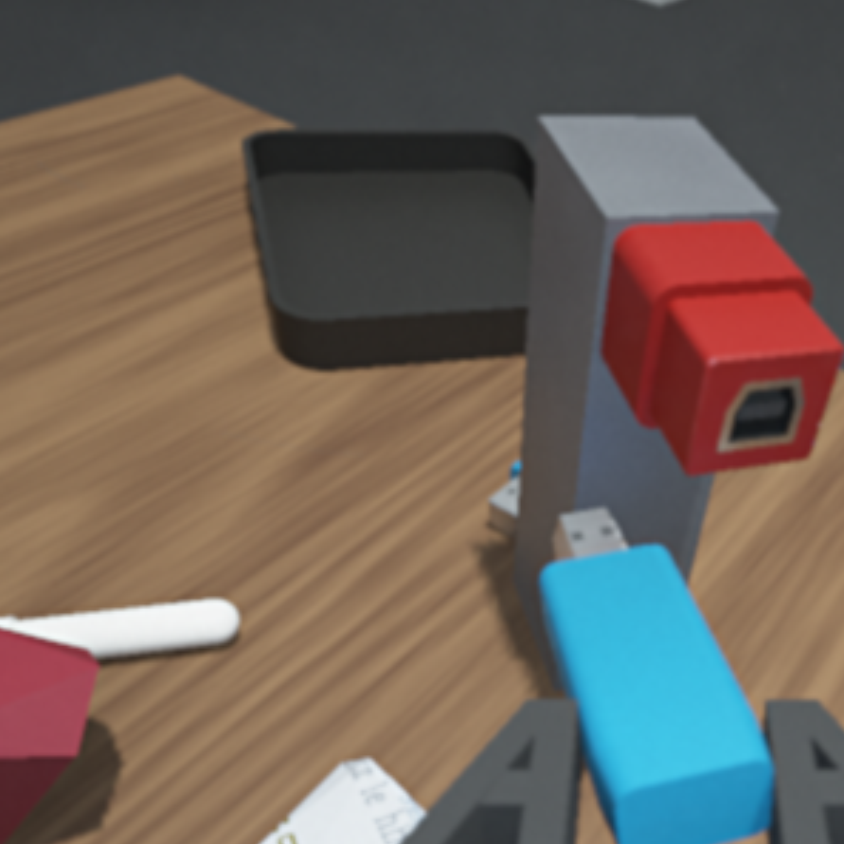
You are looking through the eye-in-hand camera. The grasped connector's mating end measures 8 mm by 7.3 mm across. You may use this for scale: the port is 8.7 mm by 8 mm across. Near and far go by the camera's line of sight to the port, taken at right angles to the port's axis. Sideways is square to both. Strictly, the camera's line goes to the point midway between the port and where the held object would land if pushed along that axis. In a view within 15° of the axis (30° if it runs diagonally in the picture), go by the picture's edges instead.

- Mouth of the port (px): (764, 414)
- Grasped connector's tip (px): (585, 536)
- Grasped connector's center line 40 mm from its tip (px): (673, 754)
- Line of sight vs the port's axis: 47°
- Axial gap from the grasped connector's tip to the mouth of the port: 3.8 mm
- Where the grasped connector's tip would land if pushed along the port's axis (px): (576, 515)
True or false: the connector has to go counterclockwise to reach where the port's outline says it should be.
False.
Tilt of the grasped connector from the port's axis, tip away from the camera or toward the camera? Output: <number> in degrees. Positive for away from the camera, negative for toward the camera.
16
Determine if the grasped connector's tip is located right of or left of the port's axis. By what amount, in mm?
Left, 26.7 mm
